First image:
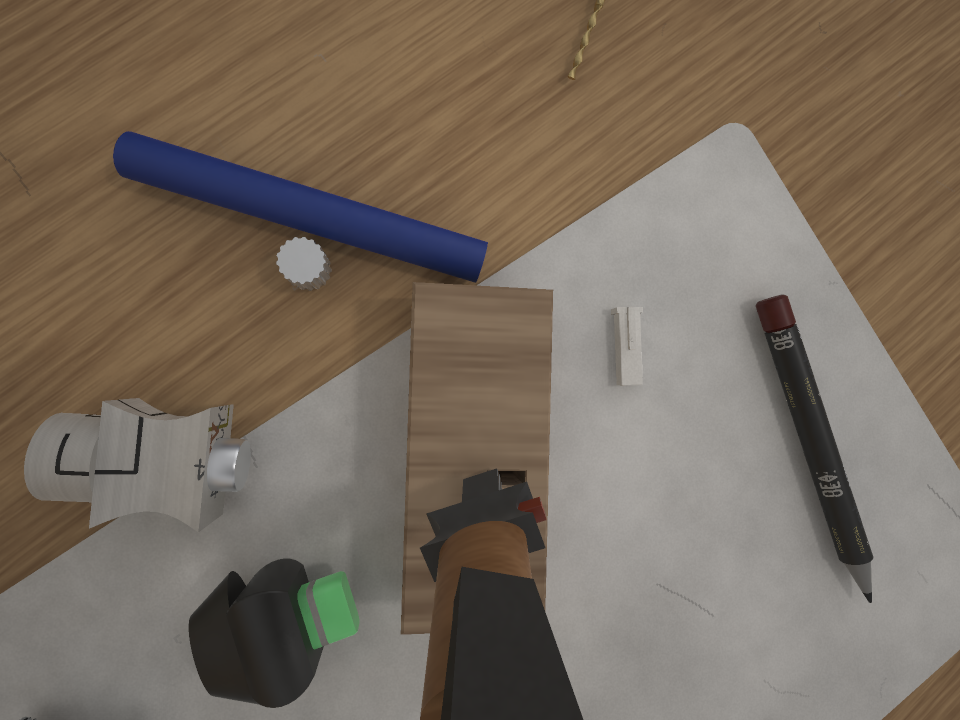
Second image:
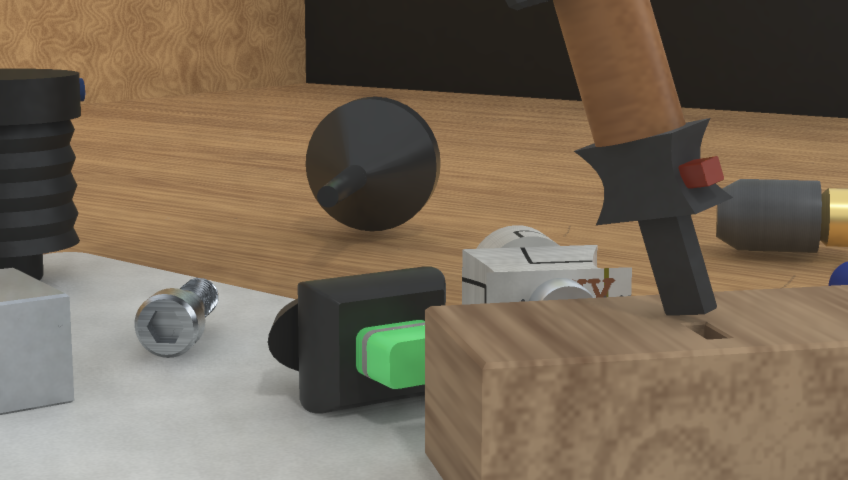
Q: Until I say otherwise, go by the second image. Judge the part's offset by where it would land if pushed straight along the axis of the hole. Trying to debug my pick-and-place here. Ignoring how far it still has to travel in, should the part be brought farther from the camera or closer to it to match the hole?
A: Closer
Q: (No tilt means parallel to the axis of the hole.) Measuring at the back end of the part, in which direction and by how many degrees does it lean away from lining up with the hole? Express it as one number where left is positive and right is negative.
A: +18°
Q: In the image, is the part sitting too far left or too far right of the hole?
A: Left
